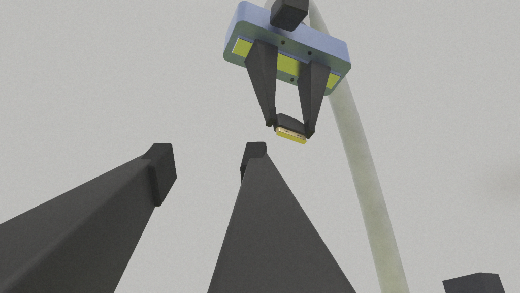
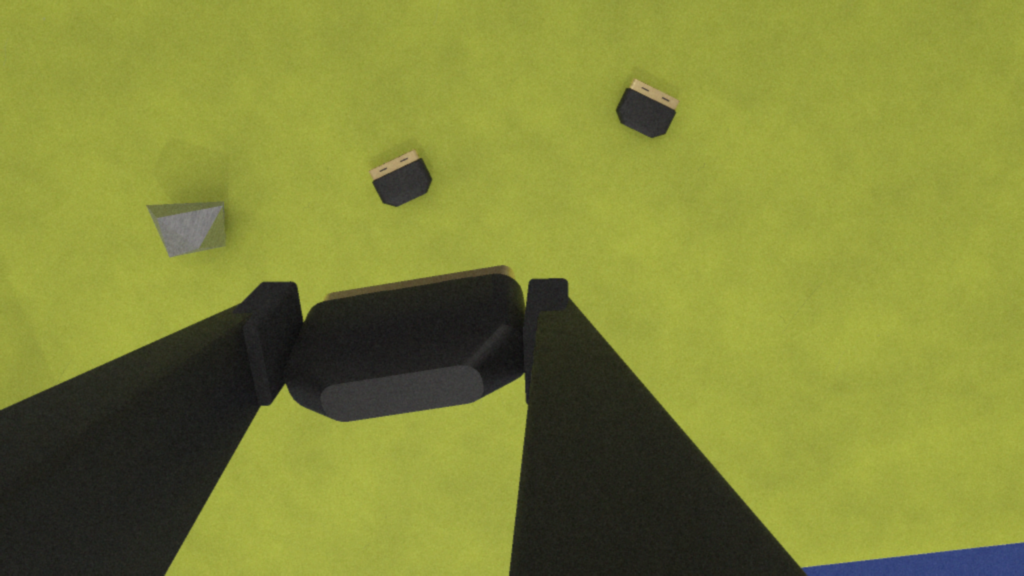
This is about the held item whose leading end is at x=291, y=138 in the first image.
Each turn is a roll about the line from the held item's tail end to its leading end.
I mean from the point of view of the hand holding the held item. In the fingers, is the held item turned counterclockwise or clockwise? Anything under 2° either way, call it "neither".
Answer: Counterclockwise
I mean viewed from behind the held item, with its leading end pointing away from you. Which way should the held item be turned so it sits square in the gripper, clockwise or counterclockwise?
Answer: Clockwise
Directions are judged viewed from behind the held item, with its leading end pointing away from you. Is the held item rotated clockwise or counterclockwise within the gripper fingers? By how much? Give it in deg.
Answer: Counterclockwise, 7°
